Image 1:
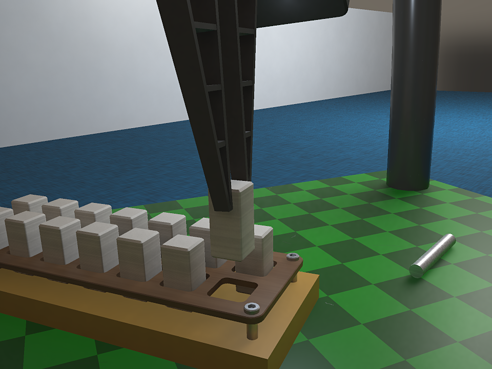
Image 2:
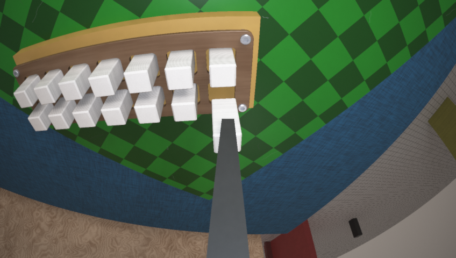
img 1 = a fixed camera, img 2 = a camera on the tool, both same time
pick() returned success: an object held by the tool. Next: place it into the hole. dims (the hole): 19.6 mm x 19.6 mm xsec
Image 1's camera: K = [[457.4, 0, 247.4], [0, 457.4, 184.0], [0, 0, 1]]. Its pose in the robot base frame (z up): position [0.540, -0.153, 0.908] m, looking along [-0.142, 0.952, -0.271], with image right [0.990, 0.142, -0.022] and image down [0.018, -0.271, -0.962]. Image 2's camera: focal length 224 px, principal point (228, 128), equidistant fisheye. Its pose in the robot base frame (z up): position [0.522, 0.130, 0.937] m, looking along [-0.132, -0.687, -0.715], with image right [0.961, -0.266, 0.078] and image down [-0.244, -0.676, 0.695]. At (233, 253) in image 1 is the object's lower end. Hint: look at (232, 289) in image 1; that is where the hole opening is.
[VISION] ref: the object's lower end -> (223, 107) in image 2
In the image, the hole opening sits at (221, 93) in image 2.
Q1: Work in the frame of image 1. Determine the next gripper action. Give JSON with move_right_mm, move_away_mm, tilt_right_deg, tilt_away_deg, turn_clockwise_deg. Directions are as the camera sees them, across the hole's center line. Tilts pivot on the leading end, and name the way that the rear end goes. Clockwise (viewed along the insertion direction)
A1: {"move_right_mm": -0.7, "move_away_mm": -0.6, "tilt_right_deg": 0, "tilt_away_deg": 0, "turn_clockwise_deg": 0}
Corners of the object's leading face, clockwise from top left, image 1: (213, 257), (226, 246), (252, 250), (240, 262)
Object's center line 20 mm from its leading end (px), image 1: (231, 212)
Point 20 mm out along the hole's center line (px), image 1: (231, 249)
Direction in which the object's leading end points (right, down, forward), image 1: [0.02, 0.96, 0.27]
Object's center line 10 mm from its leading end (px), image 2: (224, 117)
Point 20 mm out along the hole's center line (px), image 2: (223, 110)
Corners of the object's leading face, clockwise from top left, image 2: (213, 99), (234, 98), (233, 114), (213, 115)
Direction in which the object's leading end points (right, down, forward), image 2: [-0.08, -0.70, 0.71]
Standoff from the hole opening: 17.8 mm
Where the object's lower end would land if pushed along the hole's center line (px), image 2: (222, 92)
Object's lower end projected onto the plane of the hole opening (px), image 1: (234, 288)
